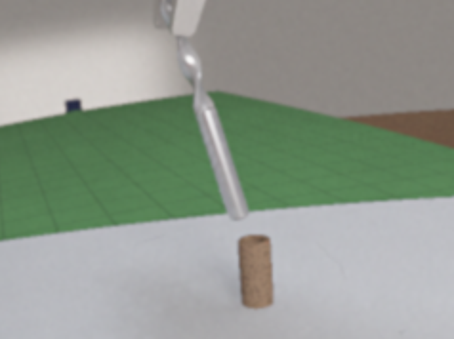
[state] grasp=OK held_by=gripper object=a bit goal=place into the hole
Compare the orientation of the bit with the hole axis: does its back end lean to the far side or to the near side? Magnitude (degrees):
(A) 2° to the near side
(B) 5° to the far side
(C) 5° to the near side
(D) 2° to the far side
B

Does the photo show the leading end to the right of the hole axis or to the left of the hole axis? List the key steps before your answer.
Leading end at (240, 217), hole at (254, 239)
Gap along the axis ≈ 7.3 mm
Pushed straight in, it lands at (241, 239)
Its miss has a component of 12.3 px left
Scale that way ≈ 3.11 px/mm
Offset = 12.3 / 3.11 = 4.0 mm
=> Left

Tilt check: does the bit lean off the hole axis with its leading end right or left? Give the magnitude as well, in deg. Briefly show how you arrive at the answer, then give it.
Leading end at (240, 217)
50 mm back along its center line: (190, 67)
If it were straight, that would be at (230, 60)
The difference has a component of 40.2 px left
At about 3.35 px/mm, that's 40.2 / 3.35 = 12.0 mm
Its back end leans asin(12.0 / 50) = 14° that way, so its leading end points right
=> 14° right
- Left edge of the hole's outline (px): (243, 239)
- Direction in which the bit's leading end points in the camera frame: [0.29, 0.88, 0.38]
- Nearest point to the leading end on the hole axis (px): (252, 217)
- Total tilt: 15°
